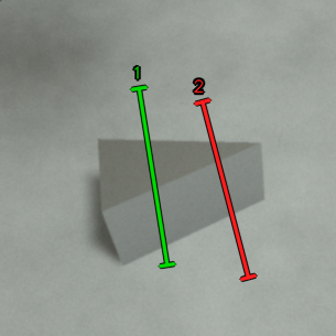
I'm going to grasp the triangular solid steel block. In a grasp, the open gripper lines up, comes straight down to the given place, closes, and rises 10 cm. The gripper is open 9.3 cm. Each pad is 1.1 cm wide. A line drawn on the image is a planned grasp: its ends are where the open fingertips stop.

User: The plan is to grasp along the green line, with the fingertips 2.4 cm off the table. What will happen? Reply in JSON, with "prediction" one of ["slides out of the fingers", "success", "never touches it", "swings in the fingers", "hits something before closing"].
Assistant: {"prediction": "success"}
